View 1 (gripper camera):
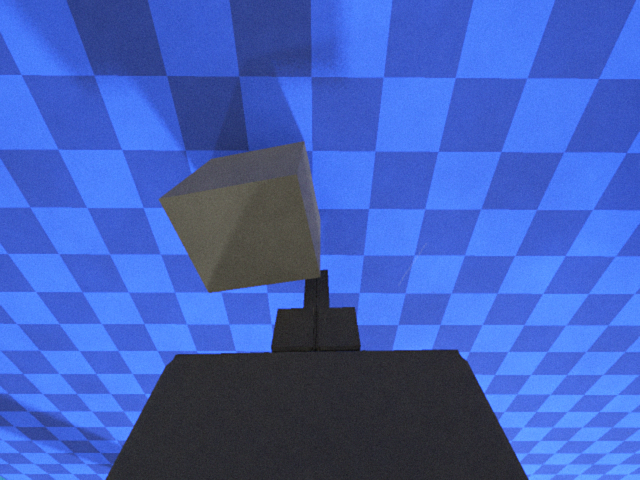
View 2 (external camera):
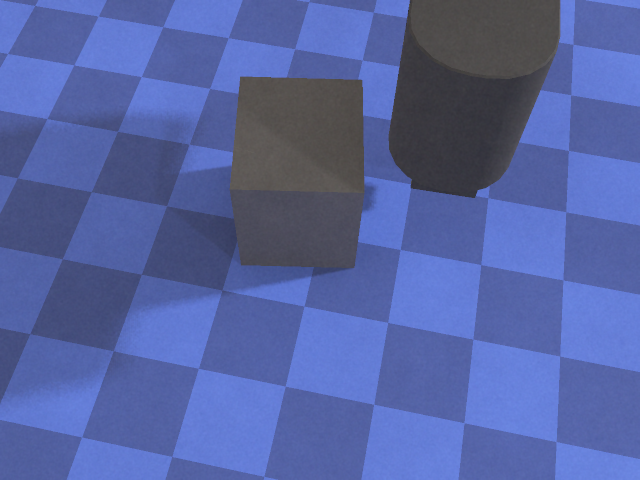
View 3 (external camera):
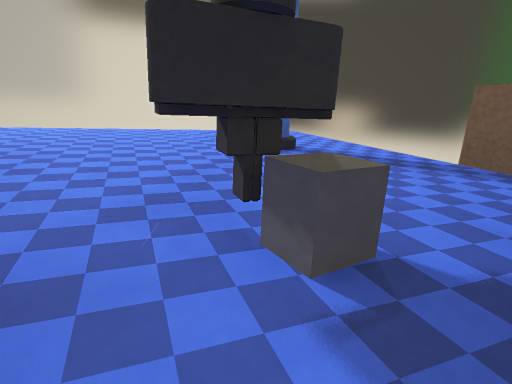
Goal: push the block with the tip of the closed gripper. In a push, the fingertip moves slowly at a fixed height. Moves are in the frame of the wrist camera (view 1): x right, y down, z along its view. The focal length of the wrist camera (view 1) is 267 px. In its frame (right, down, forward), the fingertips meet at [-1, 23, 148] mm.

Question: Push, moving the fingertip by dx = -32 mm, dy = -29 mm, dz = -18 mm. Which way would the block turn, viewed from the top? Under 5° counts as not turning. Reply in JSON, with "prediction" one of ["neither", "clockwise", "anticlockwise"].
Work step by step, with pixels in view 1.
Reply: The push goes from [317, 281] to [251, 227].
In view 1, it goes mostly left.
The center of mass is at [260, 211]. Projected to the push's height, it's at [262, 205].
The push's line passes below the center of mass.
Pushing left, below the center of mass, turns it clockwise.
Answer: {"prediction": "clockwise"}

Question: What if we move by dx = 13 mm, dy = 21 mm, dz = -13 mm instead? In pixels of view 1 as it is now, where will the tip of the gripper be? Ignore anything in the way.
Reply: [342, 325]
